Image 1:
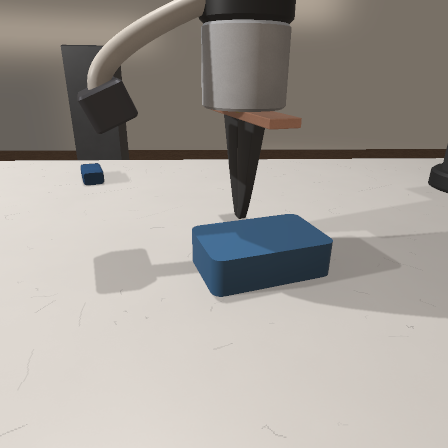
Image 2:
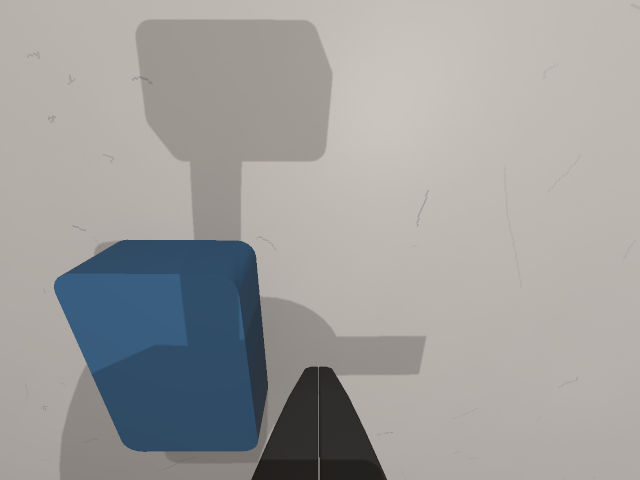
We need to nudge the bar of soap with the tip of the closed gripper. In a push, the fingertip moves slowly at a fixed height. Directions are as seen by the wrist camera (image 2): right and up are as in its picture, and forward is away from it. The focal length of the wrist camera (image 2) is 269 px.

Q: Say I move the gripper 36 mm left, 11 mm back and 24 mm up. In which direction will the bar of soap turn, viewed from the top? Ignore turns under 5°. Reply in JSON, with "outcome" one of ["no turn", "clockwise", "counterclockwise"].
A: {"outcome": "counterclockwise"}
